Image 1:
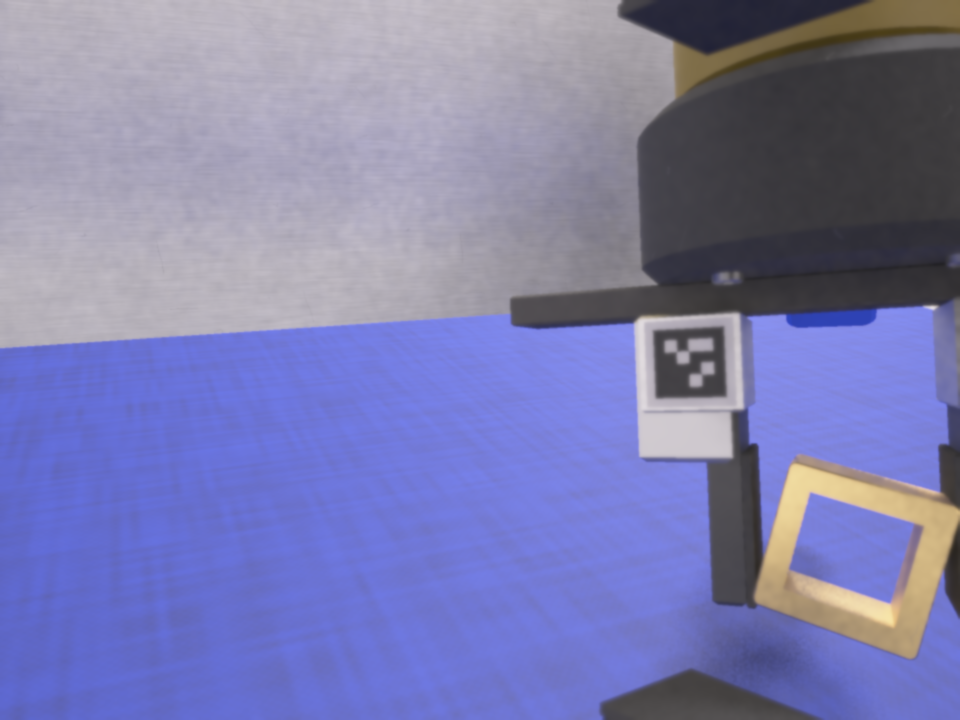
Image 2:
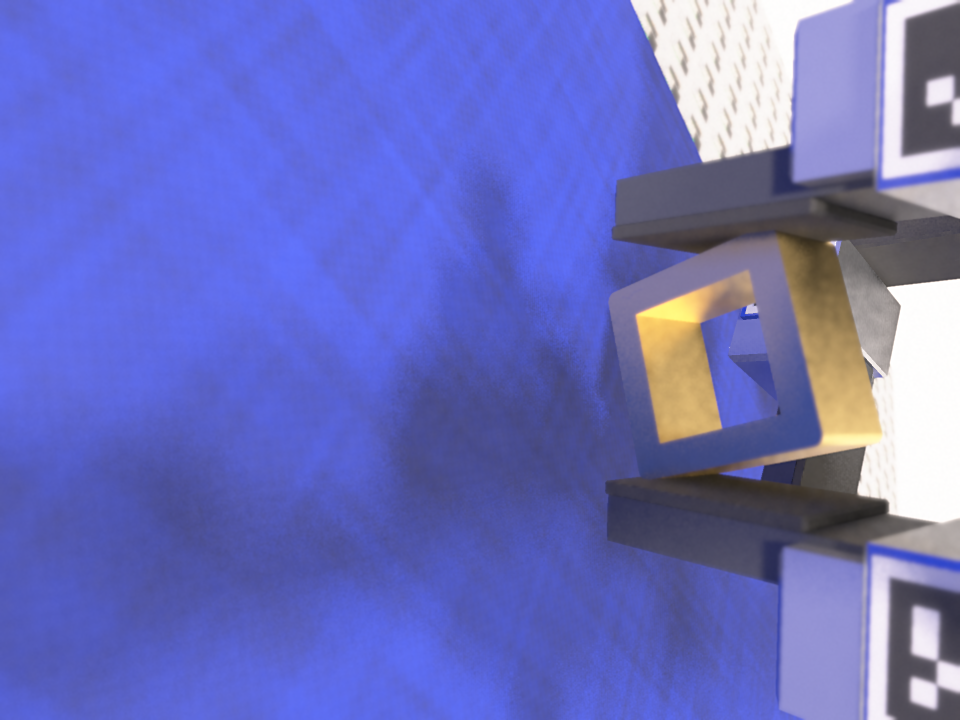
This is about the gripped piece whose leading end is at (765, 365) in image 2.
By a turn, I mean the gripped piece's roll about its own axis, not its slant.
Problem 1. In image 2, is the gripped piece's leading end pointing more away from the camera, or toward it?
Away

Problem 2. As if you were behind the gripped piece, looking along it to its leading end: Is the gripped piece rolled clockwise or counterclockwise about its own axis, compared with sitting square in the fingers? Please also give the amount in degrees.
16 degrees counterclockwise

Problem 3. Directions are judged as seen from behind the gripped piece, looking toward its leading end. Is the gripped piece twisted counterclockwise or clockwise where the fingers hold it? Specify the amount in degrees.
16 degrees counterclockwise

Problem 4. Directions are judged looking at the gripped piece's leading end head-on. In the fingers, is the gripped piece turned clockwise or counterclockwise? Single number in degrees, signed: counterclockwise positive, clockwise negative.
-16

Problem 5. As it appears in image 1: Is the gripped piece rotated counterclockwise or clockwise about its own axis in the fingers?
Clockwise
